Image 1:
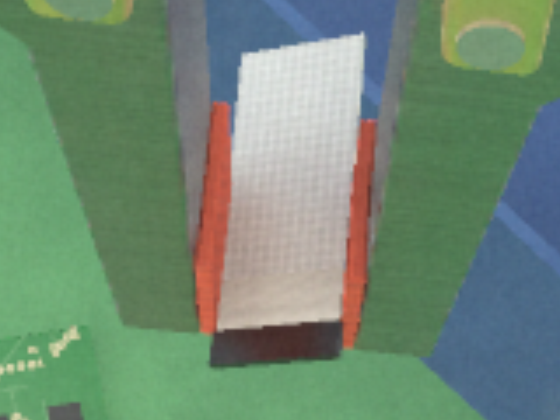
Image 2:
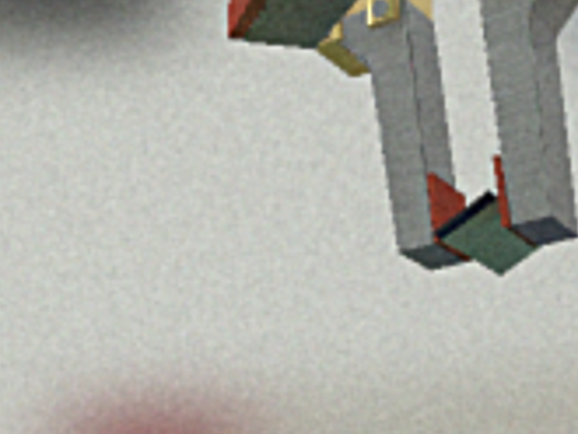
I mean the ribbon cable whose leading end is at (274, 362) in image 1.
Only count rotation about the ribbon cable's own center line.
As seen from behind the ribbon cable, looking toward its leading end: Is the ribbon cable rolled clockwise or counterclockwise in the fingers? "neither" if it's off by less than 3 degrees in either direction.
clockwise
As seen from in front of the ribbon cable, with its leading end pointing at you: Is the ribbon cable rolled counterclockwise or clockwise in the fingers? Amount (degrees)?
25 degrees counterclockwise
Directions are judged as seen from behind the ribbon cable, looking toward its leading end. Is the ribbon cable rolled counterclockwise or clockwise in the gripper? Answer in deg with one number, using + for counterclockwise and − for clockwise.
-25
